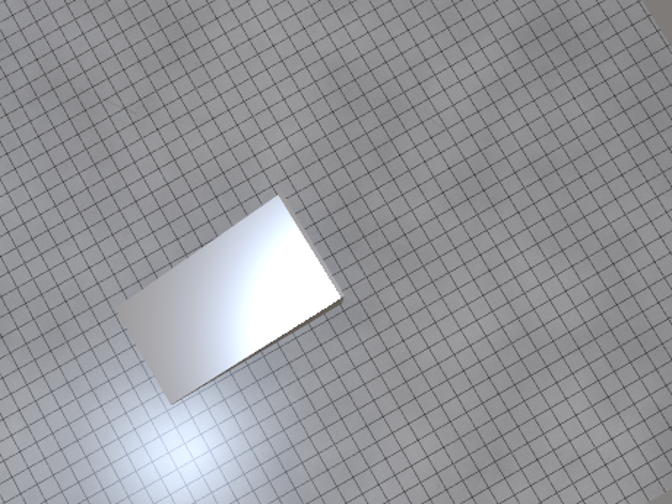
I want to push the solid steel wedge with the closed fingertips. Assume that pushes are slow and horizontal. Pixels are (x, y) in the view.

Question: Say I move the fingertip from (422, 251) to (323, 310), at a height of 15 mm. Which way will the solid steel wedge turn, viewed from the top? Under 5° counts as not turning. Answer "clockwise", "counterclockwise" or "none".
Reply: clockwise
